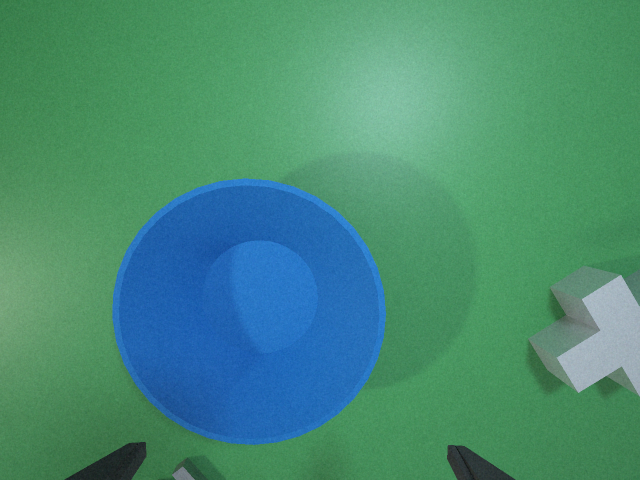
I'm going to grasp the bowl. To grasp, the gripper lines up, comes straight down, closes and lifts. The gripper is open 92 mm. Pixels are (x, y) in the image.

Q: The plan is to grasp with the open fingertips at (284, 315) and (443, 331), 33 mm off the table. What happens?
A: It swings in the fingers, since they grip too far from its center of mass.
